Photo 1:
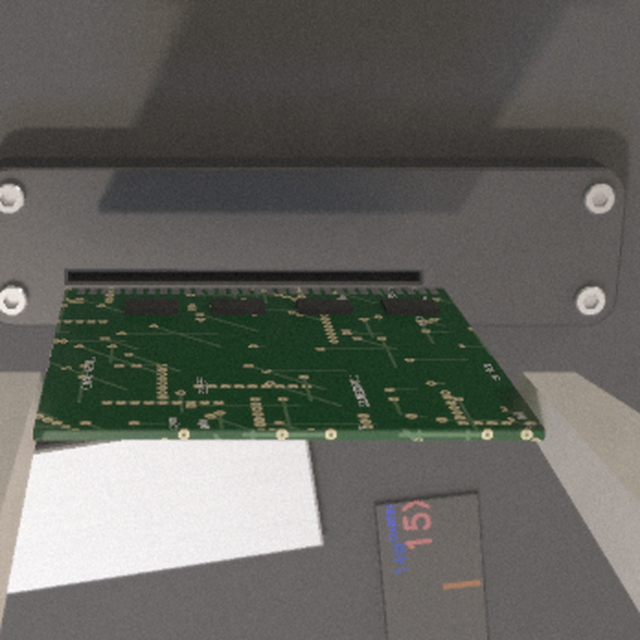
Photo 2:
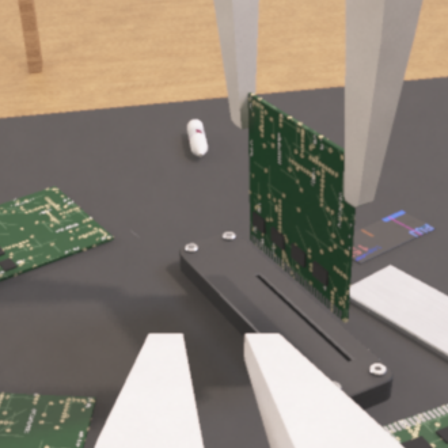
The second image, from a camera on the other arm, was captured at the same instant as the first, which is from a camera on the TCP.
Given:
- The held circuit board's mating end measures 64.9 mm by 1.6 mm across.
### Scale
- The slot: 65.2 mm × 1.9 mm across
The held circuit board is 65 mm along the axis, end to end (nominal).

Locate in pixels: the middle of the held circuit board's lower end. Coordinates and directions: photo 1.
x=254, y=291

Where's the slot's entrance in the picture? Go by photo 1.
x=244, y=277

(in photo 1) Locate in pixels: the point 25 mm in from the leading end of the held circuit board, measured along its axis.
x=265, y=337

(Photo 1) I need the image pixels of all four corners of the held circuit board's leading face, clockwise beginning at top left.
x=72, y=287, x=436, y=287, x=435, y=296, x=72, y=296

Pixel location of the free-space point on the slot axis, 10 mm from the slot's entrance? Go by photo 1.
x=247, y=292

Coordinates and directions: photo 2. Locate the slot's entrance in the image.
x=300, y=313

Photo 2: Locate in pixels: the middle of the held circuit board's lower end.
x=295, y=278

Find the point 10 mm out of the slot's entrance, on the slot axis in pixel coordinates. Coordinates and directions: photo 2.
x=301, y=293

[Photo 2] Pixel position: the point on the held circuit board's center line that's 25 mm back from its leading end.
x=296, y=222

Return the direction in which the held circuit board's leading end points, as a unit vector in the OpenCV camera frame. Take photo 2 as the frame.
[0.09, 0.83, 0.56]

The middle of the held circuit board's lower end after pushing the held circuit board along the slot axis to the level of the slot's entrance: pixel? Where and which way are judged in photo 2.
x=294, y=314

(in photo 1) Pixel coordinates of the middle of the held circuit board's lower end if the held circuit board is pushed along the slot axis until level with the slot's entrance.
x=247, y=264

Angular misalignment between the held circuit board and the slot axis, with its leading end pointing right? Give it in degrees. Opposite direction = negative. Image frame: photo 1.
0

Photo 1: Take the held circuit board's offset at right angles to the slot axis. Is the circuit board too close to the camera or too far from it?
Too close

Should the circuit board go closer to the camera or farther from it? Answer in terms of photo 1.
Farther

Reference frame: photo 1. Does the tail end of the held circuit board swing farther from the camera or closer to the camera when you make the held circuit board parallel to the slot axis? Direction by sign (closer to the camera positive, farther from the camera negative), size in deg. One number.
-1

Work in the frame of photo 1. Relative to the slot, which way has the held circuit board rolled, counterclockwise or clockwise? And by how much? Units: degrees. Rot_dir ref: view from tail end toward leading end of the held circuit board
0°
